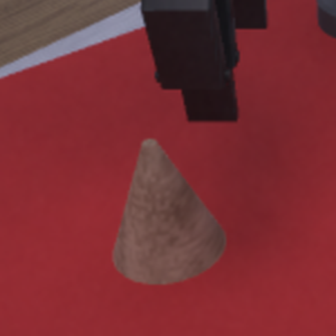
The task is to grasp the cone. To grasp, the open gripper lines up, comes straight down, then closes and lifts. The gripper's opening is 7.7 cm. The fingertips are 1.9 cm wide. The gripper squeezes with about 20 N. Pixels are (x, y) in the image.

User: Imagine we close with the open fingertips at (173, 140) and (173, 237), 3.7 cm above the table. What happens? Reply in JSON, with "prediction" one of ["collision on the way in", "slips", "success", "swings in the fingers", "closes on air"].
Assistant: {"prediction": "success"}
